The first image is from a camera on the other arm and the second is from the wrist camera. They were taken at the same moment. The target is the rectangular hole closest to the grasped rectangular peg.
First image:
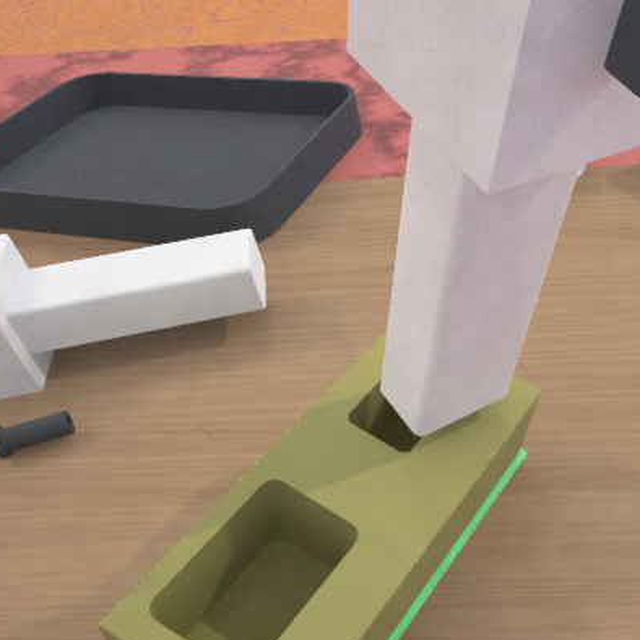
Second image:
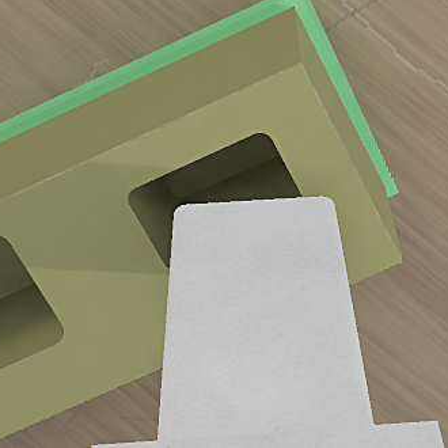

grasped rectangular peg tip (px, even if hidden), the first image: (444, 391)
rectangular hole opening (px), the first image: (407, 400)
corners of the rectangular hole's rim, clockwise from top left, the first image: (408, 350), (466, 383), (406, 456), (344, 418)
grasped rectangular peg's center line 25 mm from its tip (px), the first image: (458, 327)
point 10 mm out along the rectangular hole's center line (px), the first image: (410, 377)
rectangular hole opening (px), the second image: (217, 202)
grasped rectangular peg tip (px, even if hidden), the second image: (256, 245)
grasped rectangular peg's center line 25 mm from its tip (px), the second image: (260, 315)
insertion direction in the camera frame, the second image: [-0.07, -0.36, 0.93]
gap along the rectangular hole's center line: 6.5 mm
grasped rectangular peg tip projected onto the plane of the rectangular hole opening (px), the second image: (255, 228)
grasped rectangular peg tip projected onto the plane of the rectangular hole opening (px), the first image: (441, 406)

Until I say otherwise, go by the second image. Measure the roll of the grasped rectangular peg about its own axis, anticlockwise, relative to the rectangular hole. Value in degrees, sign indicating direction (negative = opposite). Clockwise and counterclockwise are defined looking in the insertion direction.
-23

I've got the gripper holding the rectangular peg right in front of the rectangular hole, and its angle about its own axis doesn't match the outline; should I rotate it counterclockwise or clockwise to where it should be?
Rotate it 23° counterclockwise.

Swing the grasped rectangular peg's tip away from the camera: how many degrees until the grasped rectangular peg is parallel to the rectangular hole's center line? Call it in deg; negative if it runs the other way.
0

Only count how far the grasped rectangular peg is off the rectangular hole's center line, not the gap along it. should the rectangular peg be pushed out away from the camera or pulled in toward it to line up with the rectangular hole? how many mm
pulled in toward the camera, 5.7 mm
